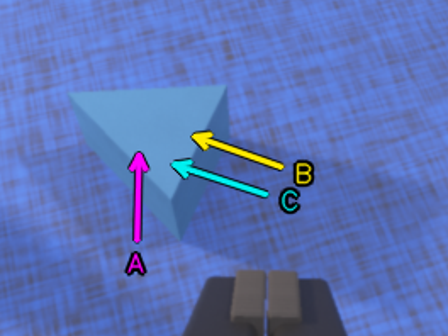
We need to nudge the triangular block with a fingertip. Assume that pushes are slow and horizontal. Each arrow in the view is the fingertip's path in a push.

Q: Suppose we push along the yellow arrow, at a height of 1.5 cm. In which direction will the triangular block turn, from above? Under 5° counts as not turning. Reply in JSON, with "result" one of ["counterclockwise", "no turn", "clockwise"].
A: {"result": "counterclockwise"}
